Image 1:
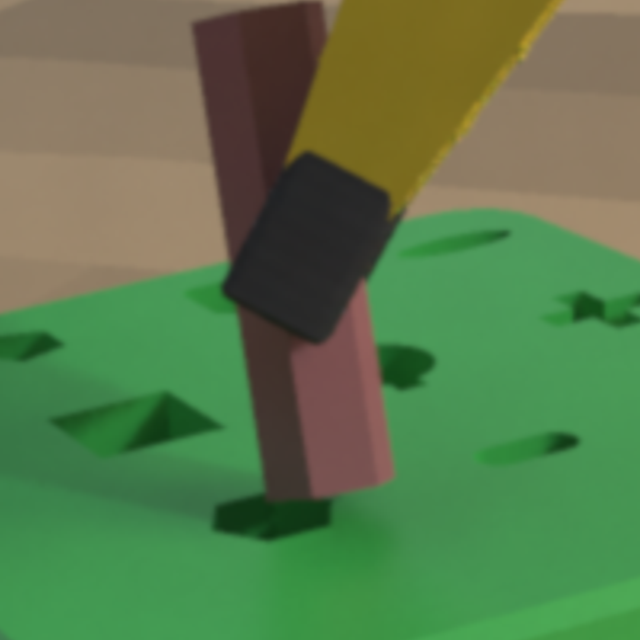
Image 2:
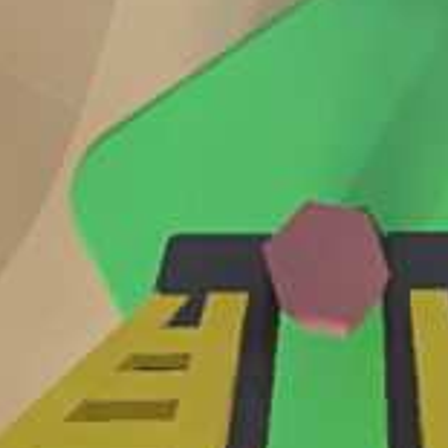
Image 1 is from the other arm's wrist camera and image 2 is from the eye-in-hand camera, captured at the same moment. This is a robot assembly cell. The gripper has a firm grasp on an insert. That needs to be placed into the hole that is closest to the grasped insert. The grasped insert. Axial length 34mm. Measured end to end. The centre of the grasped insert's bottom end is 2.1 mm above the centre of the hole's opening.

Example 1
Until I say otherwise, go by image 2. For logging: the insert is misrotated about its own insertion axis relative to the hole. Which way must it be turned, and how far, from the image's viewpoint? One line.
counterclockwise 12 degrees

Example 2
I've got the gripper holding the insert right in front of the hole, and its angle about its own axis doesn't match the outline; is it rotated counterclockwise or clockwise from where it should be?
It's rotated 12° clockwise from where it should be.

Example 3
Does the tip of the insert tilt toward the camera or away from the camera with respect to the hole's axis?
away

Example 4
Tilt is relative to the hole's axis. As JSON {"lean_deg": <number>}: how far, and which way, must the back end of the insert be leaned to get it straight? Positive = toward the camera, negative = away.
{"lean_deg": -16}

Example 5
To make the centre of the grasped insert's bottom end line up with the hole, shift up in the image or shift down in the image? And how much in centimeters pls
0.43 cm up

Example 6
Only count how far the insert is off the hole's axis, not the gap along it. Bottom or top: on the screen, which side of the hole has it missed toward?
bottom

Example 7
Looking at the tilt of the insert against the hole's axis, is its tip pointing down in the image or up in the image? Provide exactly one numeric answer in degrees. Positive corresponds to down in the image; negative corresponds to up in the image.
5

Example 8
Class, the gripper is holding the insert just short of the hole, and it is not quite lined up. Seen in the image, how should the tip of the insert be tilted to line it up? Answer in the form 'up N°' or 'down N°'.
up 5°

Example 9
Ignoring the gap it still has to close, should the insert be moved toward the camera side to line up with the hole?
Yes

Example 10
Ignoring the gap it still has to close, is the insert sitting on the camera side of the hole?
No
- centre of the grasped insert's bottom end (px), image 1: [331, 489]
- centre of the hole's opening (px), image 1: [271, 515]
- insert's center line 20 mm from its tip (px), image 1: [288, 213]
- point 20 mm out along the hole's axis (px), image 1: [254, 252]
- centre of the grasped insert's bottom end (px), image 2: [334, 292]
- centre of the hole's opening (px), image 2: [345, 248]
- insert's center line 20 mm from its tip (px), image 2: [330, 276]
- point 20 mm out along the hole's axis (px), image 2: [281, 251]
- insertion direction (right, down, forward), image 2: [0.23, 0.13, 0.96]
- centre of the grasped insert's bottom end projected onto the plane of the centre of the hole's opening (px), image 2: [340, 291]
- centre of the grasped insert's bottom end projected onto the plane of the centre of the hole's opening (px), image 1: [332, 515]
